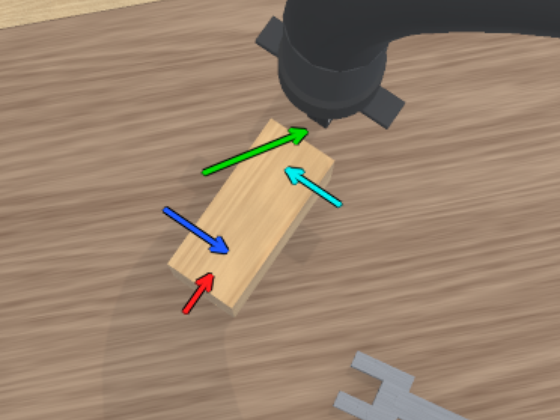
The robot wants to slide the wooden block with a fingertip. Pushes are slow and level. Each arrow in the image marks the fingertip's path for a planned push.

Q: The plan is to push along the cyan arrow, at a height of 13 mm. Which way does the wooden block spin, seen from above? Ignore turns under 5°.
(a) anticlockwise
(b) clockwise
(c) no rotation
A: a
